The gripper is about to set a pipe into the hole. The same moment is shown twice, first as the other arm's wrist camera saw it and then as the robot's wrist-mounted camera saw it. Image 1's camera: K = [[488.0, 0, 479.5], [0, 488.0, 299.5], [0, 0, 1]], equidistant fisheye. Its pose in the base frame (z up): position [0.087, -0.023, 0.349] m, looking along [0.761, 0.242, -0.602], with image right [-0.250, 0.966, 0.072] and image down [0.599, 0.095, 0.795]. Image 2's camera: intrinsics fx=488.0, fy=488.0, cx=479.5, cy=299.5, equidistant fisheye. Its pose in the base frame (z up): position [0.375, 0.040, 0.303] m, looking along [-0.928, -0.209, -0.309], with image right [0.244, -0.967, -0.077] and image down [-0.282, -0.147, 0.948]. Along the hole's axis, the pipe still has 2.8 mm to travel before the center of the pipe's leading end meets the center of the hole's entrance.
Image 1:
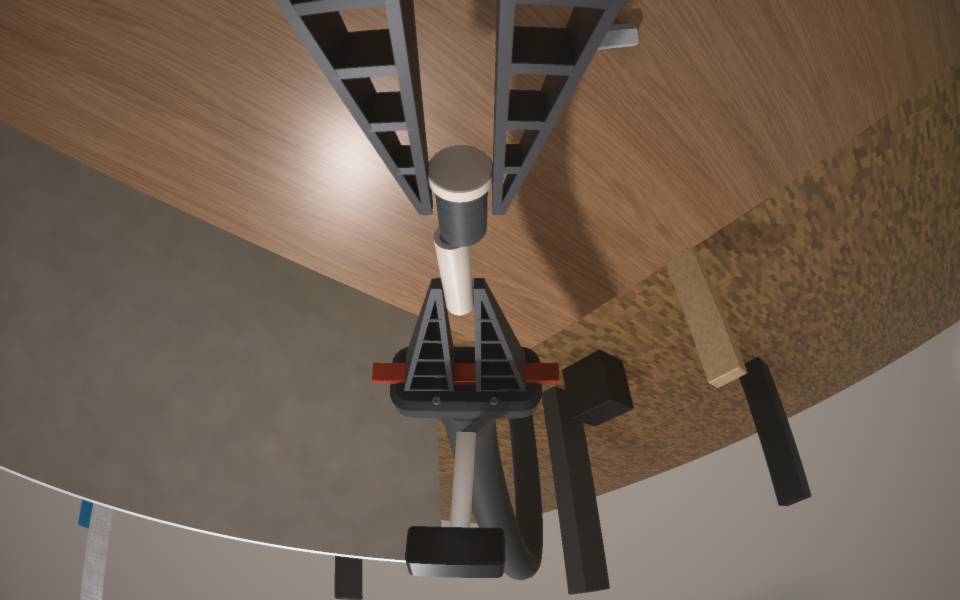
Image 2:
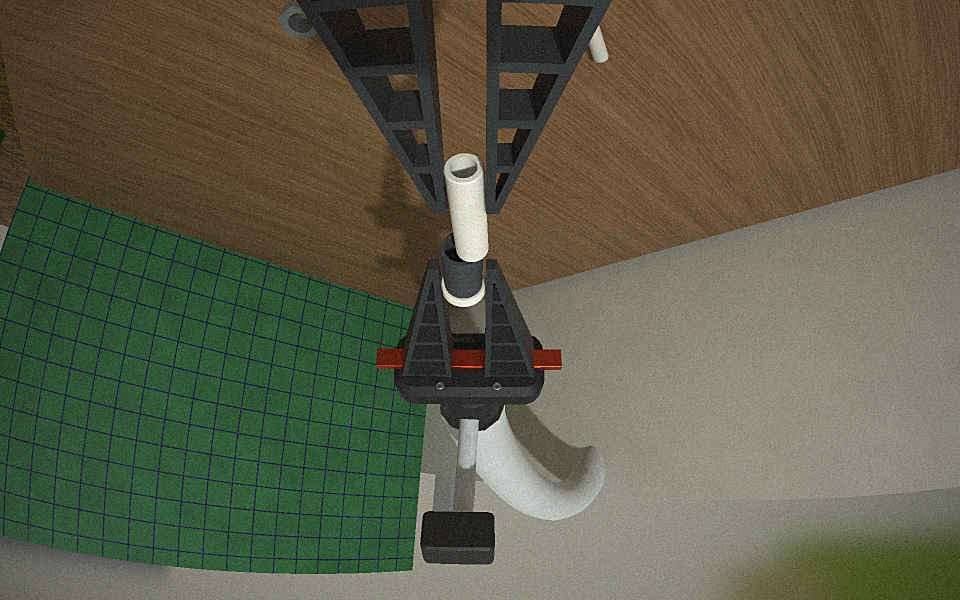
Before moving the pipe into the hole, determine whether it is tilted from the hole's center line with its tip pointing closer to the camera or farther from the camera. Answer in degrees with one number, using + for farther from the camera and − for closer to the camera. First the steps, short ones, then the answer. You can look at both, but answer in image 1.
Tip at (451, 235)
30 mm back along its center line: (457, 281)
If it were straight, that would be at (454, 277)
The difference has a component of 4.4 px closer to the camera
At about 2.14 px/mm, that's 4.4 / 2.14 = 2.1 mm
Its back end leans asin(2.1 / 30) = 4° that way, so its tip points farther from the camera
Final answer: 4
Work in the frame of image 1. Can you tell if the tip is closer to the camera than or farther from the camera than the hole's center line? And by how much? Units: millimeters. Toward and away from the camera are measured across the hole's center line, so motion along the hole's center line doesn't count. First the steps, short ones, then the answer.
Image 1: tip at (451, 235), hole at (463, 226)
Image 2: tip at (472, 247), hole at (461, 247)
Let g be the gap along the axis, d the offset away from image 1's camera, and s the offset to the right in image 1
s ≈ -4.5 mm
In image 1 it looks 2.9 mm out along the axis: 0.58 g - 0.81 d - 0.02 s = 2.9
In image 2 it looks -0.3 mm out along the axis: 0.57 g + 0.81 d + 0.13 s = -0.3
Solving: g = 2.7 mm, d = -1.5 mm
Final answer: Closer, 1.5 mm
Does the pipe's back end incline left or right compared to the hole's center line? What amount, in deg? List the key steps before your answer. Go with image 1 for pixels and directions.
Tip at (451, 235)
30 mm back along its center line: (457, 281)
If it were straight, that would be at (454, 277)
The difference has a component of 2.2 px right
At about 2.46 px/mm, that's 2.2 / 2.46 = 0.9 mm
Its back end leans asin(0.9 / 30) = 2° that way, so its tip points left
Final answer: Right, 2°
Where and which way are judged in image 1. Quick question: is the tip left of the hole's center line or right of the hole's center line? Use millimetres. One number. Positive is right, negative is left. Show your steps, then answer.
Tip at (451, 235), hole at (463, 226)
Gap along the axis ≈ 2.8 mm
Pushed straight in, it lands at (450, 231)
Its miss has a component of 12.7 px left
Scale that way ≈ 2.85 px/mm
Offset = 12.7 / 2.85 = 4.5 mm
Final answer: -4.5
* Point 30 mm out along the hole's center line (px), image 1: (465, 269)
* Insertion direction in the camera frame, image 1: [0.00, -0.45, -0.89]
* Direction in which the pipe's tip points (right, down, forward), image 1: [-0.03, -0.51, -0.86]
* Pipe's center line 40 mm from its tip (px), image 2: (465, 183)
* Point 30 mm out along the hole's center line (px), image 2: (458, 198)
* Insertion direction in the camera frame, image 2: [0.00, 0.48, 0.88]
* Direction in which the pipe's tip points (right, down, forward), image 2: [0.04, 0.42, 0.91]
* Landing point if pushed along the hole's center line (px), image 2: (472, 251)
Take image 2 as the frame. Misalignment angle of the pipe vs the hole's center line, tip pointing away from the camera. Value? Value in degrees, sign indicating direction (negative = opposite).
4
